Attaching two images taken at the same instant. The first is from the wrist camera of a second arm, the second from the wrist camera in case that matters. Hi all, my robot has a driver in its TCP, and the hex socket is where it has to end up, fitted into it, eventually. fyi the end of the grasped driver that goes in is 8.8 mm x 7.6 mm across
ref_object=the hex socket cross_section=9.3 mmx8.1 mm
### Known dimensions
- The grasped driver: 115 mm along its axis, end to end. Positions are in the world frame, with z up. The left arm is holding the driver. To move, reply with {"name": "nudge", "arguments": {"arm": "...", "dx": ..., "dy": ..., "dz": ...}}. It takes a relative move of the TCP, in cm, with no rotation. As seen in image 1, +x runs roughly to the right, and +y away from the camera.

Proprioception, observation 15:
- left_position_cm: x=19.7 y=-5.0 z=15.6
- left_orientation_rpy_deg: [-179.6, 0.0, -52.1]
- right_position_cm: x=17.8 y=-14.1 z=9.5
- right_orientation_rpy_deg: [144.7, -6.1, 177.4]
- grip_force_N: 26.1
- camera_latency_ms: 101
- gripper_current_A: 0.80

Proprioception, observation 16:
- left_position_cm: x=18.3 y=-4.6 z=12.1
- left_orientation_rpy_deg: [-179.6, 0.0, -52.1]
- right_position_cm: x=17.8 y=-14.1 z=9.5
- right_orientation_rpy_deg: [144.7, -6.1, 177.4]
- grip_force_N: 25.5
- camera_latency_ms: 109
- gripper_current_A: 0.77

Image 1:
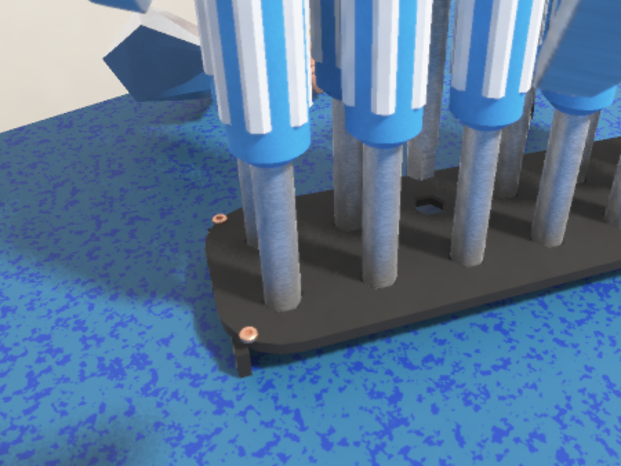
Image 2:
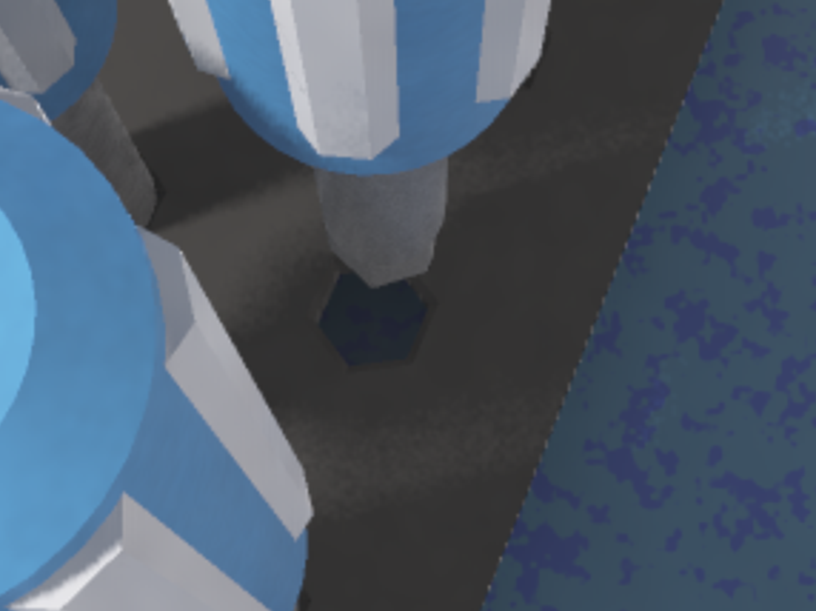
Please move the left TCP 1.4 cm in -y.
{"name": "nudge", "arguments": {"arm": "left", "dx": 0.0, "dy": -1.4, "dz": 0.0}}
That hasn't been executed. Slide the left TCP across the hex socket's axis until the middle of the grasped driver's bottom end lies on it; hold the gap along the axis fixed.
{"name": "nudge", "arguments": {"arm": "left", "dx": 0.3, "dy": 0.2, "dz": 0.0}}
